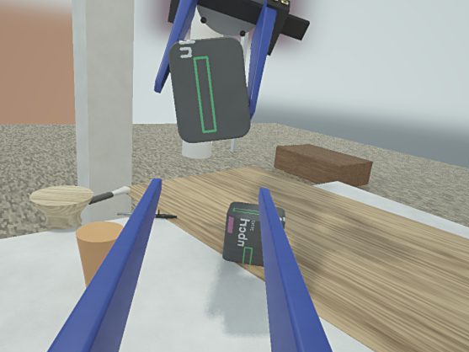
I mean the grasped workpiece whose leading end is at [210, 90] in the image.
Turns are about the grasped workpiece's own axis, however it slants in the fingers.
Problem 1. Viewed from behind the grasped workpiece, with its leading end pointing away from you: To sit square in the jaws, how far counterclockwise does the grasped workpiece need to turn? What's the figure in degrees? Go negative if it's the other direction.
23
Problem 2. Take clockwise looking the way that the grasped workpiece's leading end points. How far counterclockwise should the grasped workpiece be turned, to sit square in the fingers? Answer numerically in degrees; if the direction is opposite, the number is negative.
23
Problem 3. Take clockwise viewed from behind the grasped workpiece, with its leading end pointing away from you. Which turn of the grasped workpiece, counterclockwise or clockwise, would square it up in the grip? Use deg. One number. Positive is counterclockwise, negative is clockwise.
23
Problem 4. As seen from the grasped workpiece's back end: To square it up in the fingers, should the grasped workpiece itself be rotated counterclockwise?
yes
